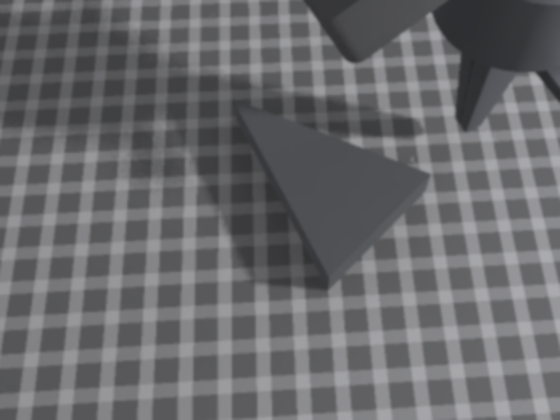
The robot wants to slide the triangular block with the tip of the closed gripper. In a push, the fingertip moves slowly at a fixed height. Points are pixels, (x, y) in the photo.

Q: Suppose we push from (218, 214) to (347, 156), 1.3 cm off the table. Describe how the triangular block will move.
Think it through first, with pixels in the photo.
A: In the photo, it goes mostly right.
The center of mass is at (328, 188).
The push's line passes above the center of mass.
Pushing right, above the center of mass, turns it clockwise.
Answer: It slides, and turns clockwise by about 25° (seen from above).
